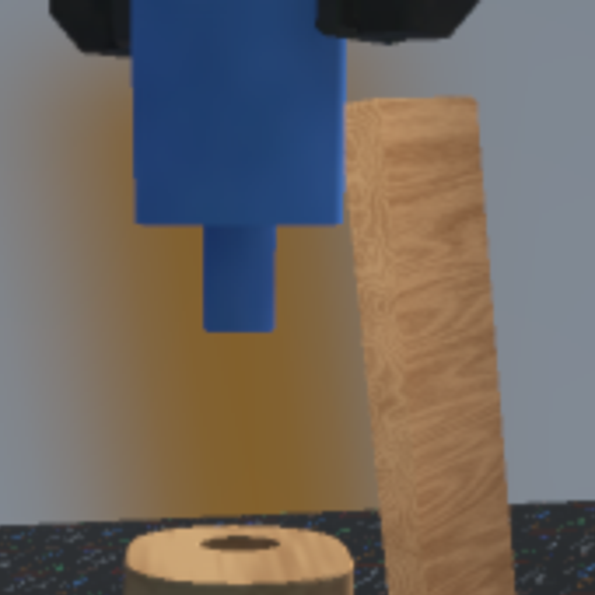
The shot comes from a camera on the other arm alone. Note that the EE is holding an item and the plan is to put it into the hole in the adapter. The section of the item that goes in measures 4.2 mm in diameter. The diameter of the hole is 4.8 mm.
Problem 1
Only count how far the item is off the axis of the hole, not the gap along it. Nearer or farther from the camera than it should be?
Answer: farther
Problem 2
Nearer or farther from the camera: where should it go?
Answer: nearer
